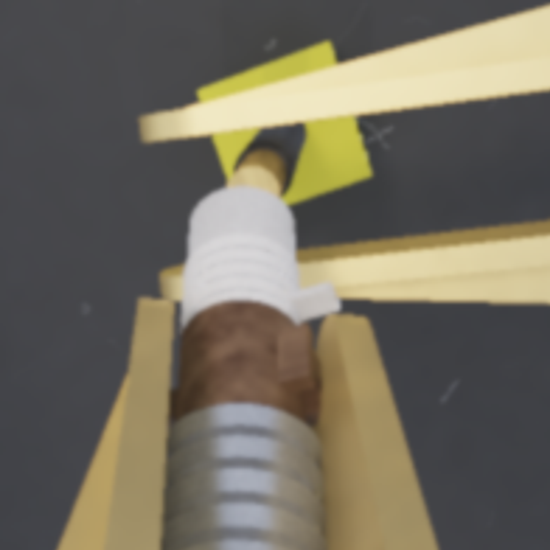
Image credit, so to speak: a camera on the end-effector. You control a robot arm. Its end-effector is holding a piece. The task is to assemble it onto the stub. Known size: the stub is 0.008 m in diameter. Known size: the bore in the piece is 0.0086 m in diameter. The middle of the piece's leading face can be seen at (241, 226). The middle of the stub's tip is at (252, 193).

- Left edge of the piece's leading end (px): (190, 228)
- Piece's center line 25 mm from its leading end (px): (240, 355)
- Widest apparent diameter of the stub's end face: 53 px
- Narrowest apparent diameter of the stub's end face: 53 px
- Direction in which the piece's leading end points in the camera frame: [0.04, -0.72, 0.69]
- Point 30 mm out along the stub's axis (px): (235, 225)
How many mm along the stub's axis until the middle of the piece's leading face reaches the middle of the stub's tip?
Can't tell exactly from nearly end-on: about 0 to 17 mm. A side view would help.
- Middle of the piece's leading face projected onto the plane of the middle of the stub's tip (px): (248, 213)
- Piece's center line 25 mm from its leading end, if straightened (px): (225, 260)
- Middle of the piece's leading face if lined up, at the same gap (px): (246, 205)
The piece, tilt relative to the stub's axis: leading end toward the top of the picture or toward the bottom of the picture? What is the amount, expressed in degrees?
30 deg up
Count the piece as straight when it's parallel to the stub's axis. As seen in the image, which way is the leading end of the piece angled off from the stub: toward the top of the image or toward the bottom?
top
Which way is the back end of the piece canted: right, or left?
It's canted right.
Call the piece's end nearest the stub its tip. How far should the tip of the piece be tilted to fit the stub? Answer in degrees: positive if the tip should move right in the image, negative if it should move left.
+4°
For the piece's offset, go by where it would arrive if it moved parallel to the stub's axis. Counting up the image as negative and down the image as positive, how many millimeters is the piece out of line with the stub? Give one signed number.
+3 mm
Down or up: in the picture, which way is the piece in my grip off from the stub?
down
